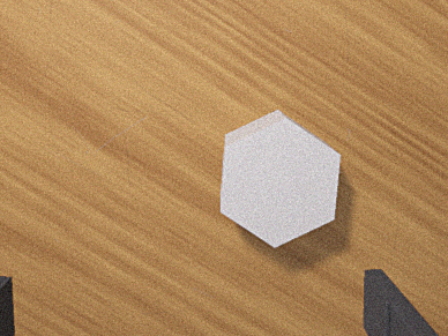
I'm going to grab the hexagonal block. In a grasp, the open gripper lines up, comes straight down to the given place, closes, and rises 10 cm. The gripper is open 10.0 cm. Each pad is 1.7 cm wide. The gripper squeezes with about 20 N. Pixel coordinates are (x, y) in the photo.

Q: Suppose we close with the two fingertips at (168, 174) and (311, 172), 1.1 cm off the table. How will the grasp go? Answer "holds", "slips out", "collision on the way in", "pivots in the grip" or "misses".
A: collision on the way in
